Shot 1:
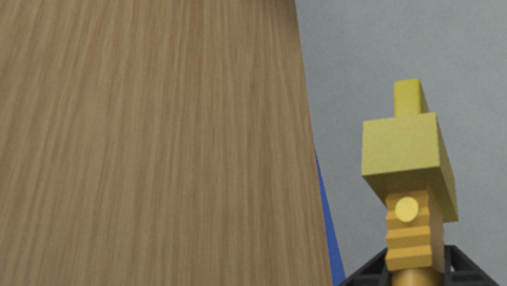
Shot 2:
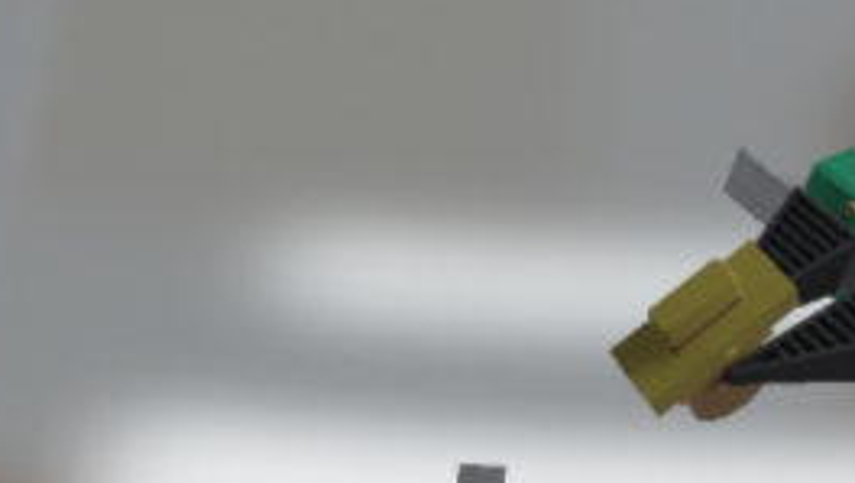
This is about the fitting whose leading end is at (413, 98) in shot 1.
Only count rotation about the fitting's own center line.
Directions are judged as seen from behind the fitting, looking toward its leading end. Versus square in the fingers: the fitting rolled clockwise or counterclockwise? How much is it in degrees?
5.7 deg counterclockwise

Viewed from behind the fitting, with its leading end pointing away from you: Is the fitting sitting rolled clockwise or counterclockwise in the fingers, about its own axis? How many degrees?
5.7 deg counterclockwise

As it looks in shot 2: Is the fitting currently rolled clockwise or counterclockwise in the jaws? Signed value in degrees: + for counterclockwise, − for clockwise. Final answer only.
-5.7

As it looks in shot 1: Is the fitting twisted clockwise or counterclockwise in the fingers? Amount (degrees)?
5.7 deg counterclockwise
